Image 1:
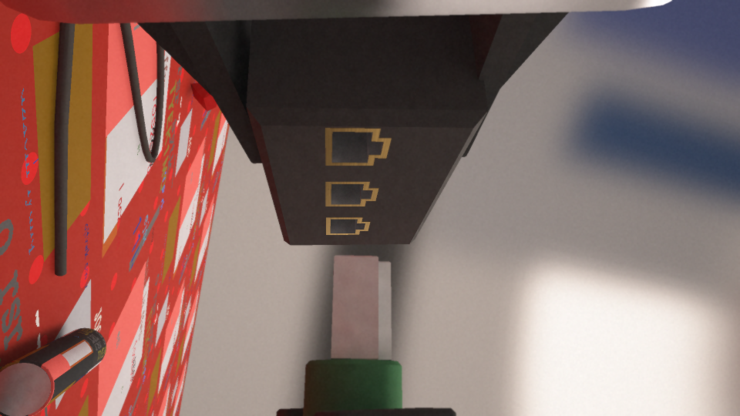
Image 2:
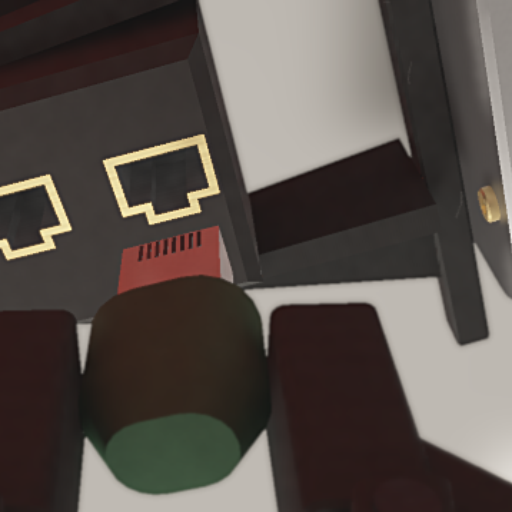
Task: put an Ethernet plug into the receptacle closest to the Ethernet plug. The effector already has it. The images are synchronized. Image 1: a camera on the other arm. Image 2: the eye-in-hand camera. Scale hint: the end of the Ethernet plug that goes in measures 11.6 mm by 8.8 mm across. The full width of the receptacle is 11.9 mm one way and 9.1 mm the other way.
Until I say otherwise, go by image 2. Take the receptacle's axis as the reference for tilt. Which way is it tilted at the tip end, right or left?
right
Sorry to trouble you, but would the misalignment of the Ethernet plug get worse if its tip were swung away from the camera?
Yes
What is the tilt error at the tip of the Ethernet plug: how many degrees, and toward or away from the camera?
2° away from the camera
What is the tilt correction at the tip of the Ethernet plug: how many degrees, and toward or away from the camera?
2° toward the camera
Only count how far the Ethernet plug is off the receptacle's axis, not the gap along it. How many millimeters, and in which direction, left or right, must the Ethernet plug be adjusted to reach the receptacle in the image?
1.9 mm, left
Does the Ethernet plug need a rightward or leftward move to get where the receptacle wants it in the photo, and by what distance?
Leftward, 1.9 mm
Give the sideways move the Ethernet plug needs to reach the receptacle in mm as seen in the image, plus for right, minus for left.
-1.9 mm
